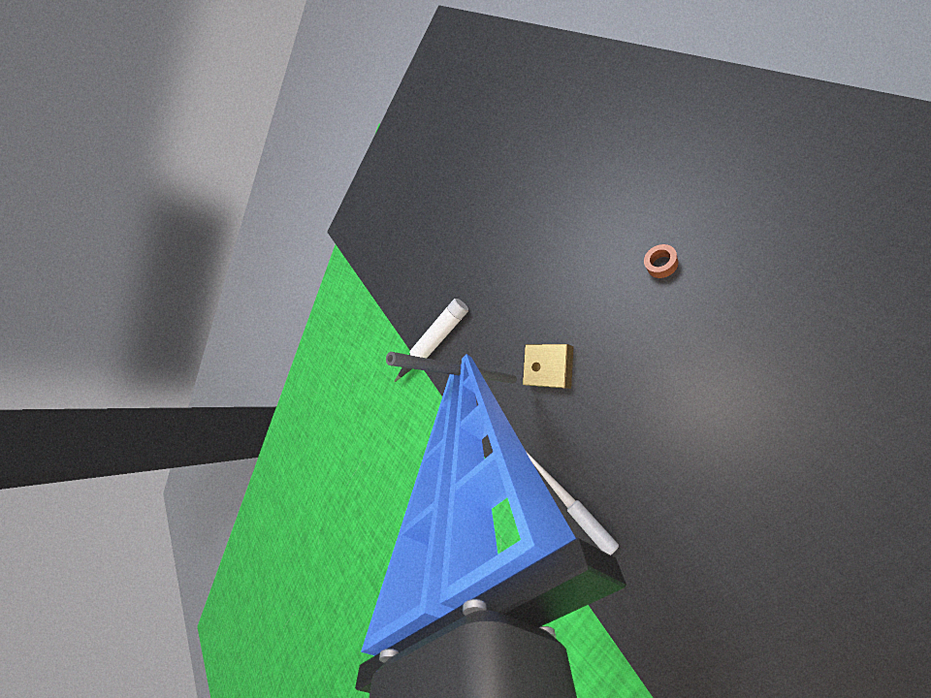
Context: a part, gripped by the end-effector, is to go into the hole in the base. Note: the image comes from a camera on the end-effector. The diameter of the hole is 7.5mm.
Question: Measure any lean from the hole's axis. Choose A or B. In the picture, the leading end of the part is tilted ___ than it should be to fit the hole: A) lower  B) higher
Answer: A
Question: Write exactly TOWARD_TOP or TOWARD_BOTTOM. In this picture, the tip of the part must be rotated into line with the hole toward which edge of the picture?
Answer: TOWARD_TOP
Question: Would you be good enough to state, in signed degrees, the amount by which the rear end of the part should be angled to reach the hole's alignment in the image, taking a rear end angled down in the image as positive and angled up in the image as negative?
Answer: +2°
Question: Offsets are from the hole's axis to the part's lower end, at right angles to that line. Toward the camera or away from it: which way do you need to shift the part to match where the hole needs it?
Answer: Toward
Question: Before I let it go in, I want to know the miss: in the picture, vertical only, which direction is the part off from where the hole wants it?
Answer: Down
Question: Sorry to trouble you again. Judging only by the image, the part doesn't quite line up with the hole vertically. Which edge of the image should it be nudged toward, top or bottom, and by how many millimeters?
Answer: Top, 11.8 mm
